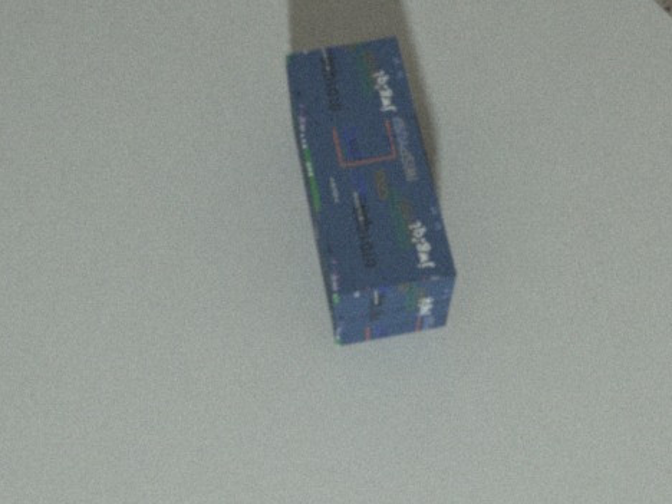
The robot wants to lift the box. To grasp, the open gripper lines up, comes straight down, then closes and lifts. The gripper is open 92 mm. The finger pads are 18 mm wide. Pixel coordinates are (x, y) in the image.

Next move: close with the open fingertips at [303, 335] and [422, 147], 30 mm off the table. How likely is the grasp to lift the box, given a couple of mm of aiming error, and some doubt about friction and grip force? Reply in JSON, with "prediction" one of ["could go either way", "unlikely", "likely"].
{"prediction": "could go either way"}
